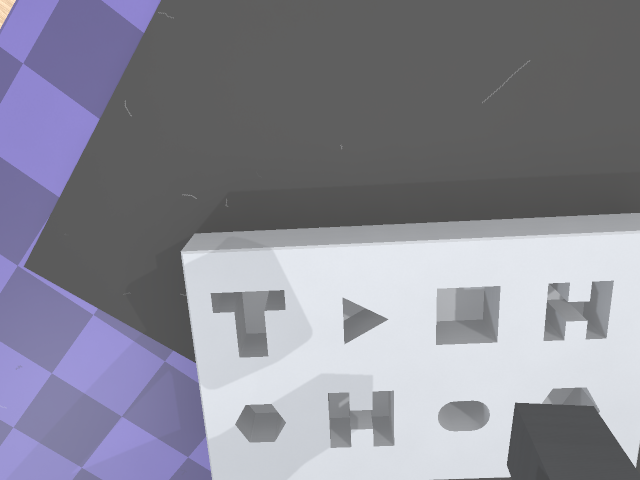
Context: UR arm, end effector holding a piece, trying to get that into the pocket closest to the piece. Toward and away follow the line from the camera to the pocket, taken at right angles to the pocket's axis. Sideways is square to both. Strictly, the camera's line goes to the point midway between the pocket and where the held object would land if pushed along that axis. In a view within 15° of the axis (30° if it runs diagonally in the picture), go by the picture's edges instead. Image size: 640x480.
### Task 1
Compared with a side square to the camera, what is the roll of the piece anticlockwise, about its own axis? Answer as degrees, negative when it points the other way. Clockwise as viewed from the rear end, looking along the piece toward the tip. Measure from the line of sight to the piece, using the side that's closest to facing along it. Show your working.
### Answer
Across its tip, its midline runs from [512, 433] to [585, 436]
Square to the camera, that would run from [514, 447] to [583, 422]
So it's rolled about 29° clockwise
So: -29
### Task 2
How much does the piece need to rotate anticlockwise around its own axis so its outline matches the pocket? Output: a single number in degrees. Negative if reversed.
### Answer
3
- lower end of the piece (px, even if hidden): [548, 435]
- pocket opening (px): [467, 316]
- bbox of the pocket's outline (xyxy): [435, 285, 500, 345]
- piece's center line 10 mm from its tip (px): [560, 459]
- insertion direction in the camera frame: [0.01, -0.31, 0.95]
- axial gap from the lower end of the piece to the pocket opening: 81.7 mm
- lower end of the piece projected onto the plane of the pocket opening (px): [473, 312]
